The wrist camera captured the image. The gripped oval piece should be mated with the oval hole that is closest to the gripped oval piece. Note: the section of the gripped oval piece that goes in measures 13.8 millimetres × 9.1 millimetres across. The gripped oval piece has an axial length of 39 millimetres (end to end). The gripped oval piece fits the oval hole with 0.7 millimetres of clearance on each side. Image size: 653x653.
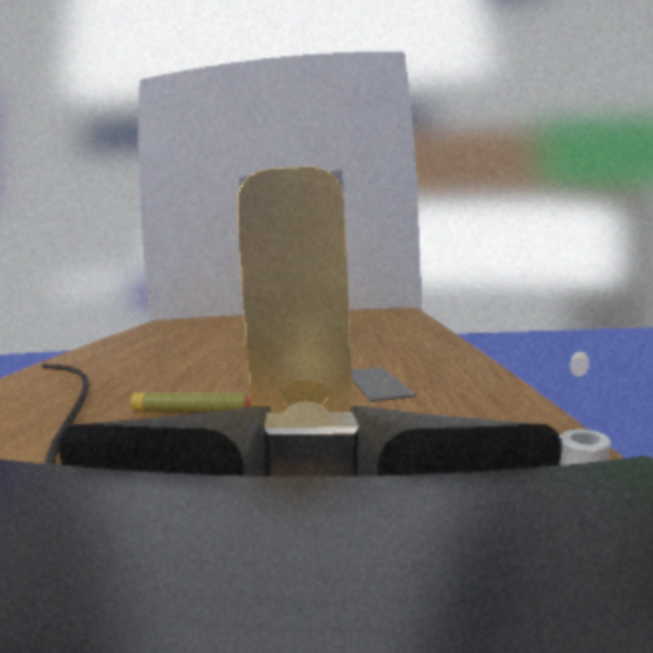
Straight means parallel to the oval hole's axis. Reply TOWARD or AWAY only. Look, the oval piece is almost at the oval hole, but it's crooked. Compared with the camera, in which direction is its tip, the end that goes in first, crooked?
AWAY
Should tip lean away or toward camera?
toward
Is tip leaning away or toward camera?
away
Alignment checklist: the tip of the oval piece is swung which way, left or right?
left
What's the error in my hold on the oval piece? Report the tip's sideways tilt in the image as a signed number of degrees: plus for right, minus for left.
-2°
